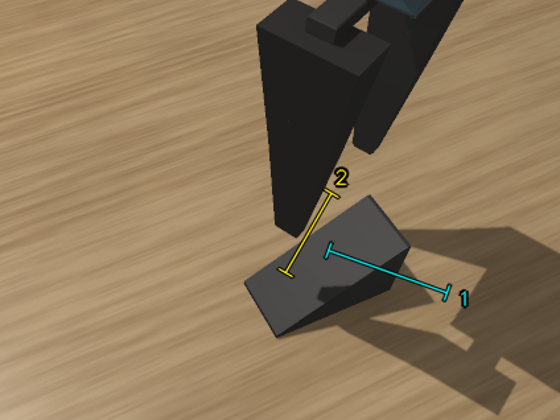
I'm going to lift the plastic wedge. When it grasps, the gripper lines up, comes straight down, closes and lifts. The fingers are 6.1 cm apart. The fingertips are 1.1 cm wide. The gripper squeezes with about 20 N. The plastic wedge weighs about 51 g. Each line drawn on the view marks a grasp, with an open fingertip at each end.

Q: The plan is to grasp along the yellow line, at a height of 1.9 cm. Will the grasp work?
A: No.
